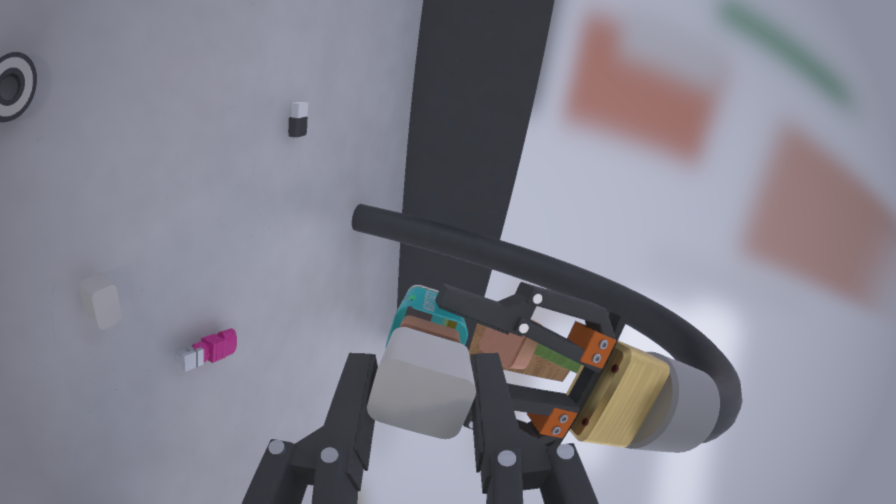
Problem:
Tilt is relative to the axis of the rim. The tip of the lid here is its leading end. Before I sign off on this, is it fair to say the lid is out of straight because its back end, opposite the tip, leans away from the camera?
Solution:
Yes
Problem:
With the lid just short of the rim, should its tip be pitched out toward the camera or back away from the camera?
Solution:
Back away from the camera
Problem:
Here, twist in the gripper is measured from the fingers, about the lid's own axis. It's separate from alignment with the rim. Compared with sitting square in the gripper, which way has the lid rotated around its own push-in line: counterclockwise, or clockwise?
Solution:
It has rotated clockwise, by 18 degrees.
